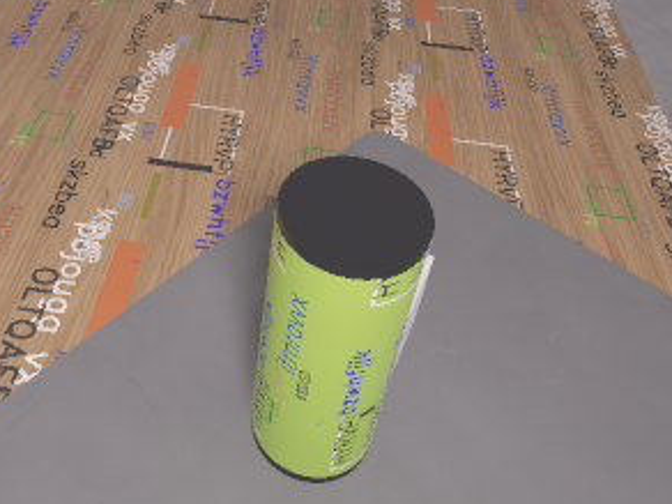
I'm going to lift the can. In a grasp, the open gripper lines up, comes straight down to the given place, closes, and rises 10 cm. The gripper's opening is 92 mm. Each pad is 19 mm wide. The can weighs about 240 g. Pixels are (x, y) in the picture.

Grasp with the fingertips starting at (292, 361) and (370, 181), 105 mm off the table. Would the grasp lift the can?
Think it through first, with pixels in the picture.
Way in: clear.
The fingers overlap it by 29 mm from their tips.
Width at the pads: 52 mm
Once gripped, the pads press on it head-on.
Weight: about 240 g
Center of mass: (329, 329), 3 mm horizontally from the middle of where it's gripped
The pads can hold that.
Answer: Yes
